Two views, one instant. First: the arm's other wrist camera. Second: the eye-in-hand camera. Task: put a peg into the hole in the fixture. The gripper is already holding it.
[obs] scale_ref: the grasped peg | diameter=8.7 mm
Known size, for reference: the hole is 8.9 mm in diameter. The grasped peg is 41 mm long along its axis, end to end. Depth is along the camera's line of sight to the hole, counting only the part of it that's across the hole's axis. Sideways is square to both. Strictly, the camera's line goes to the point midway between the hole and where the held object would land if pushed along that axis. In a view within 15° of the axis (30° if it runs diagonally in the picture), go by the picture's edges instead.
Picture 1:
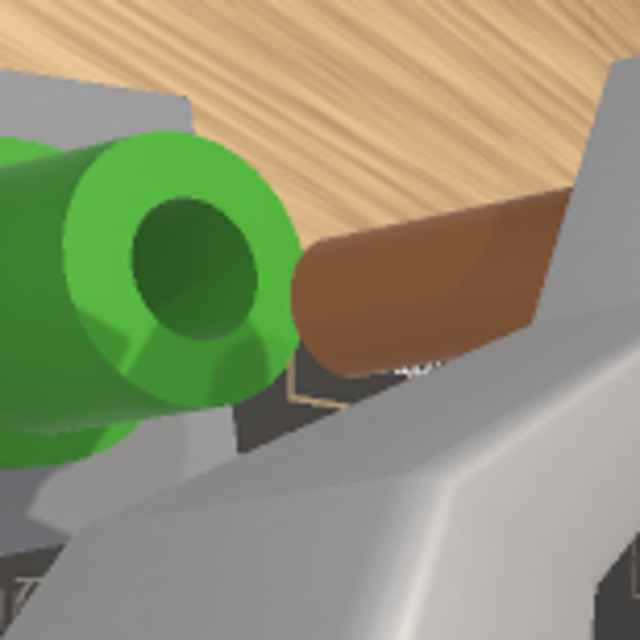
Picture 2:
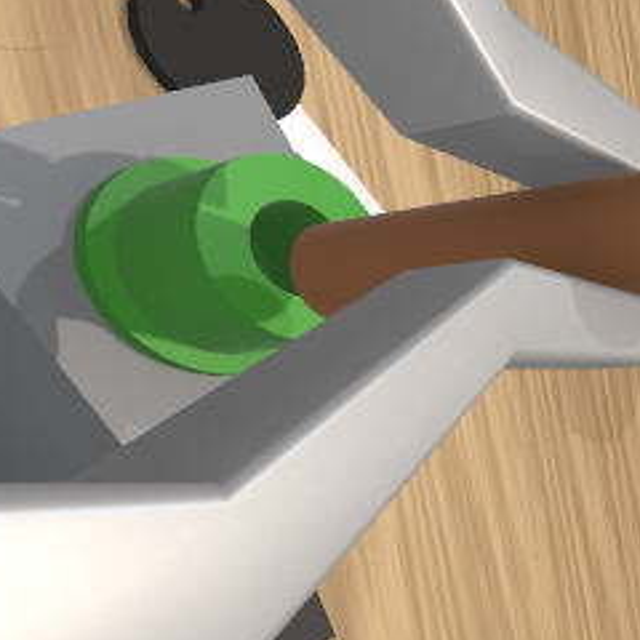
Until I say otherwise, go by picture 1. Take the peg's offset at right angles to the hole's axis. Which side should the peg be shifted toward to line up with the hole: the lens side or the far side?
the lens side
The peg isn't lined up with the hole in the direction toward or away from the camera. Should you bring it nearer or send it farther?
Nearer
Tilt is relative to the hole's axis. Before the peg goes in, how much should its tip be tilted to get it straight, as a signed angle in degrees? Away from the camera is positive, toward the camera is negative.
+3°
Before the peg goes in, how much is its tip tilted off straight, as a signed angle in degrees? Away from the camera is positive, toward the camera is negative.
-3°
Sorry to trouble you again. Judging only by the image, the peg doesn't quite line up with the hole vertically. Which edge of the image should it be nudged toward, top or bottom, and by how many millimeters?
Top, 4 mm
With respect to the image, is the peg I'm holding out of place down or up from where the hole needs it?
down
